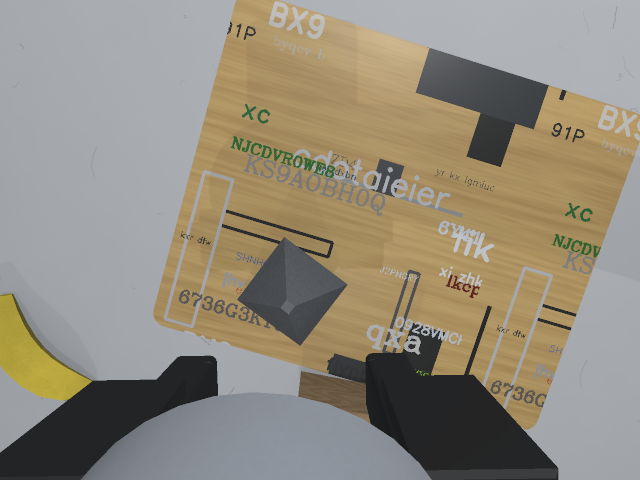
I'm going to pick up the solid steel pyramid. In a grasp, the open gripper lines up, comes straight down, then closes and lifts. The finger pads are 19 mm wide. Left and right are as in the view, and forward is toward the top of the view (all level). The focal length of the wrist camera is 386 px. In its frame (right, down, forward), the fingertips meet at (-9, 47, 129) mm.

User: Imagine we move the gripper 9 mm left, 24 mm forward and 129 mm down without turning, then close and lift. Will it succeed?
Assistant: No.

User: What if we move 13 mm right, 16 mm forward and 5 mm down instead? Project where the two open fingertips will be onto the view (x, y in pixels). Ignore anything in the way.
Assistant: (258, 330) and (401, 328)

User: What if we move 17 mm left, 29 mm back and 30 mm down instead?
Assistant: (199, 417) and (316, 415)

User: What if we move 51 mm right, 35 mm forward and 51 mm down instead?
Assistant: (356, 256) and (463, 254)

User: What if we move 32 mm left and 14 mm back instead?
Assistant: (124, 422) and (269, 420)
